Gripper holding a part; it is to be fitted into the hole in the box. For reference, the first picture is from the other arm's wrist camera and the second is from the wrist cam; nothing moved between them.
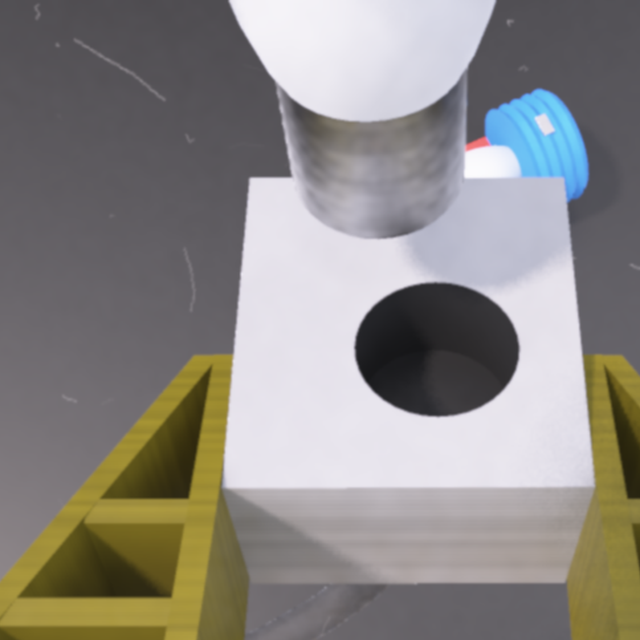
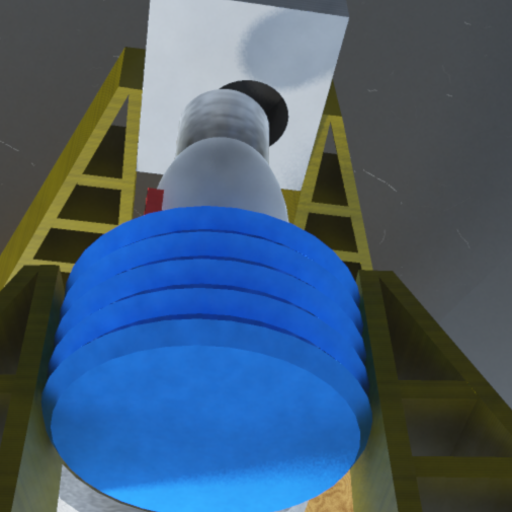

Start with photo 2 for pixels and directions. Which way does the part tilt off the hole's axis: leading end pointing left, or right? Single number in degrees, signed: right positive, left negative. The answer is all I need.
1.9
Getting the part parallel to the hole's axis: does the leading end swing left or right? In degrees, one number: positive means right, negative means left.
-1.9
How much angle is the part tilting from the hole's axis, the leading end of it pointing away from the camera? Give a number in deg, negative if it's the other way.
0.0
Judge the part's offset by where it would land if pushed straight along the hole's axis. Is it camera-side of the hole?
Yes.
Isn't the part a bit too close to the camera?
Yes
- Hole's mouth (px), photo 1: (436, 347)
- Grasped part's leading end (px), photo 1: (379, 176)
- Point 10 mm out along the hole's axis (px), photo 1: (440, 255)
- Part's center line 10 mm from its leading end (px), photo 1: (370, 52)
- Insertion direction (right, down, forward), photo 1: [0.00, 0.49, 0.87]
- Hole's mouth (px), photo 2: (245, 118)
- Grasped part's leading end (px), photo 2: (223, 126)
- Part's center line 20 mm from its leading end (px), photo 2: (217, 233)
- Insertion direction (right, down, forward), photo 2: [0.00, -0.77, 0.64]
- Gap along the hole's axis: 11.1 mm
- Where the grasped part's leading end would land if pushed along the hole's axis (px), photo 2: (224, 77)
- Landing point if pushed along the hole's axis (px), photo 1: (382, 283)
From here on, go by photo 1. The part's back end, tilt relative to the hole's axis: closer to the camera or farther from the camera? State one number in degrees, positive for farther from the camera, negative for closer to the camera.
-0.3
